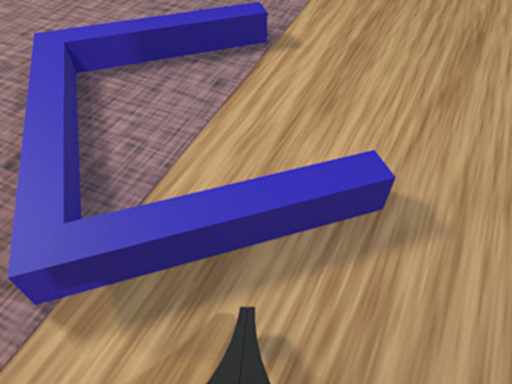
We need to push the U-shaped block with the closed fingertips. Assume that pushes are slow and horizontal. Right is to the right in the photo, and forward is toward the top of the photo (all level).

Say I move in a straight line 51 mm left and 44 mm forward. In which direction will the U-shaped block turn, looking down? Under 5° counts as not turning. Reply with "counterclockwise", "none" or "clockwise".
clockwise

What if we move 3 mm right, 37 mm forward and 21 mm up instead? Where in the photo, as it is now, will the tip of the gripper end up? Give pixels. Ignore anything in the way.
[256, 190]
